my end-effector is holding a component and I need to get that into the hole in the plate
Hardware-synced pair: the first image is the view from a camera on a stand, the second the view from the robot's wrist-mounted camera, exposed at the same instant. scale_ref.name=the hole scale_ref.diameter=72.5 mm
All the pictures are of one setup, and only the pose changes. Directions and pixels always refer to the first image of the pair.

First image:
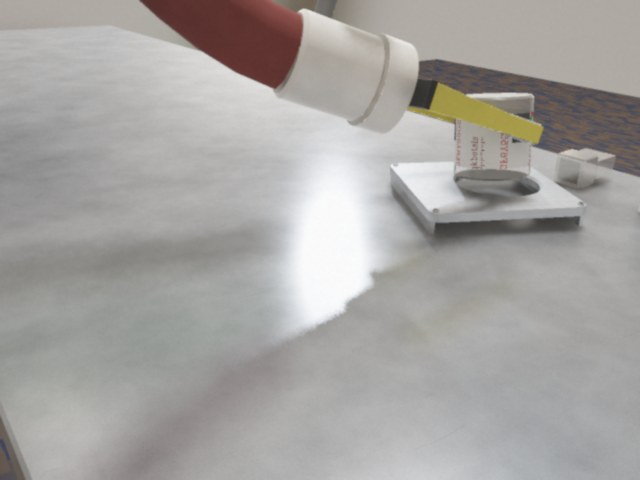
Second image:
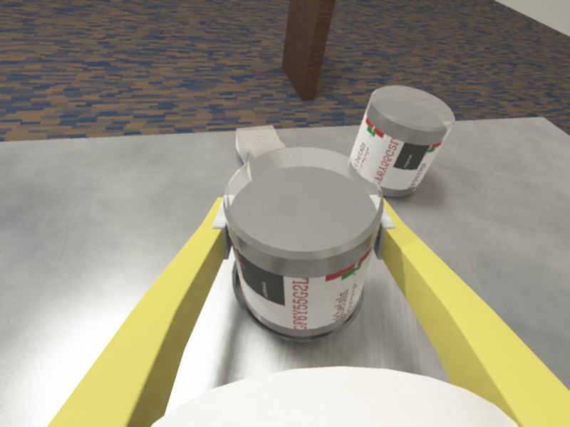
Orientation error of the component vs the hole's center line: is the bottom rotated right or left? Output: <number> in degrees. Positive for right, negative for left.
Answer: 5
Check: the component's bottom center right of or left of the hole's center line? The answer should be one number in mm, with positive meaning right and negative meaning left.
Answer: -5.7
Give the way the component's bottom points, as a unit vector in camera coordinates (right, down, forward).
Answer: [0.04, 0.96, 0.26]
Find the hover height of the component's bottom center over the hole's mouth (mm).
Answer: 6.7 mm

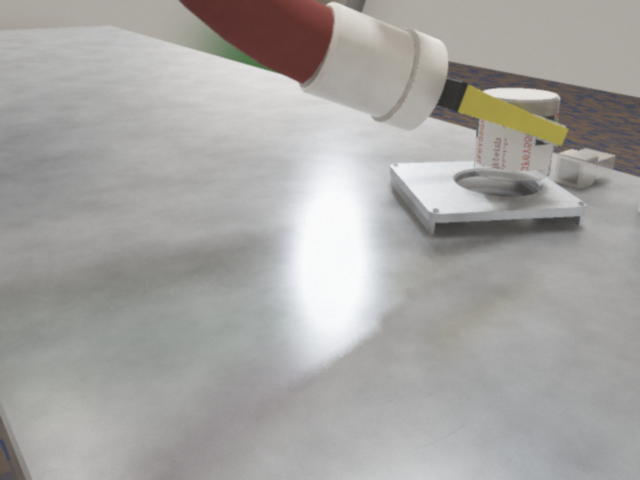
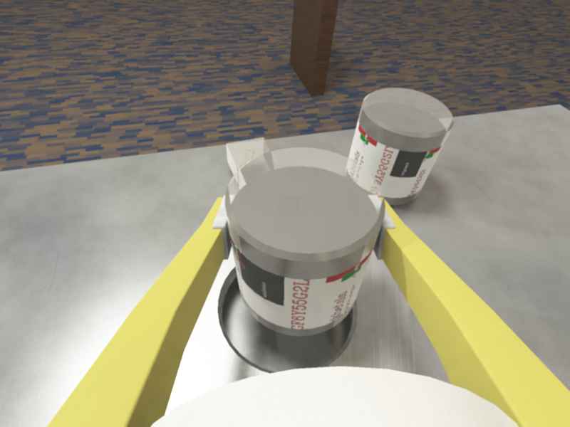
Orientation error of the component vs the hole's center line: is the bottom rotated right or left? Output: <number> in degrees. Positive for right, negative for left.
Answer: 2
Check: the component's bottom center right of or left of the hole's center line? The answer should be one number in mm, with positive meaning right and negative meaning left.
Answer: 10.0
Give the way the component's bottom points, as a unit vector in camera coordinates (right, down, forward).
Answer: [0.00, 0.93, 0.37]
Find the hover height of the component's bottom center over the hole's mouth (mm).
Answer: 8.9 mm
